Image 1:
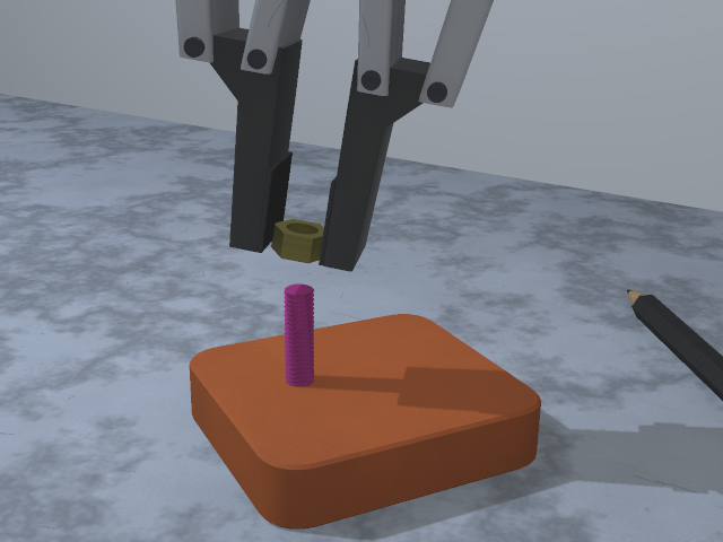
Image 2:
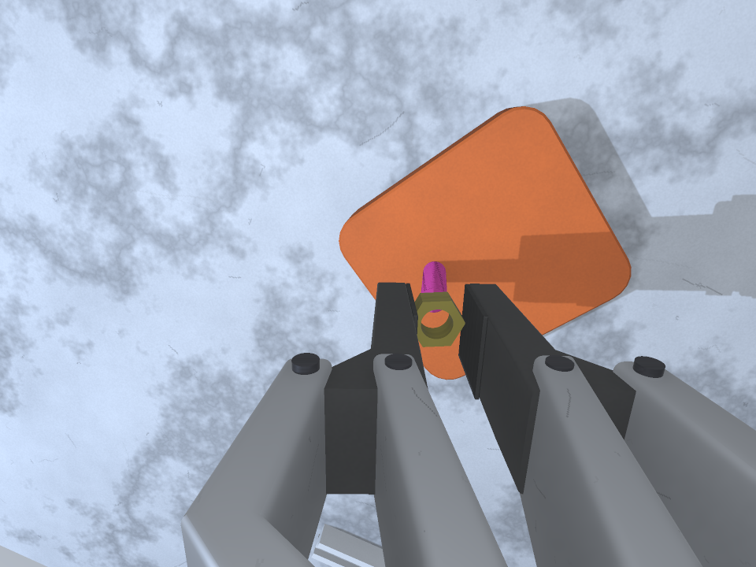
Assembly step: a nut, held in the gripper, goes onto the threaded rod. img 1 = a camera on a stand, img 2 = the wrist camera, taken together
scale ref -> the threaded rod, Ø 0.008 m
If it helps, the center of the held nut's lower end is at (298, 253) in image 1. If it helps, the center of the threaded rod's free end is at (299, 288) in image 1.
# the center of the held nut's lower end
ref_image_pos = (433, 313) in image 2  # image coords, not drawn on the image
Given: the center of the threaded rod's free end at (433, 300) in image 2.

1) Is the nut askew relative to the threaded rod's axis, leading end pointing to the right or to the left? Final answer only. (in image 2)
left
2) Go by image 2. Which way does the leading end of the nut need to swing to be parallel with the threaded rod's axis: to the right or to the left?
right
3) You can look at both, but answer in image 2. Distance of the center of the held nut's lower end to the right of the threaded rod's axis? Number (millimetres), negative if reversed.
0.0
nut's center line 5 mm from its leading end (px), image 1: (301, 235)
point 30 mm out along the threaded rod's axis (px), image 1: (298, 177)
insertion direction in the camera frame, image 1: [-0.02, 0.94, 0.34]
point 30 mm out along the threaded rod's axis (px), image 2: (432, 349)
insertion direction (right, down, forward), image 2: [0.12, -0.34, 0.93]
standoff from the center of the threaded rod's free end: 9.8 mm
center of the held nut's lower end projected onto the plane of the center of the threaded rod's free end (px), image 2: (433, 300)
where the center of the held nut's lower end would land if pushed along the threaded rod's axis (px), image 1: (299, 288)
